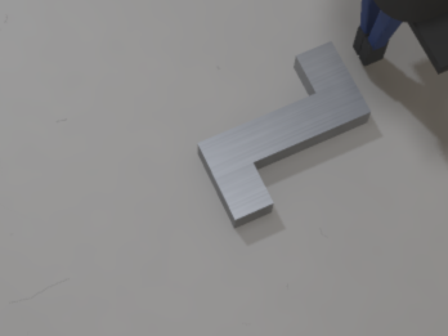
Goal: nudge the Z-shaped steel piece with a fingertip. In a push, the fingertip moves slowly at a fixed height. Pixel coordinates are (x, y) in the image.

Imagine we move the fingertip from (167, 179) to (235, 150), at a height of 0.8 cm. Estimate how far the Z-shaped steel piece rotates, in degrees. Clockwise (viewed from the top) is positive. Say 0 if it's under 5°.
0
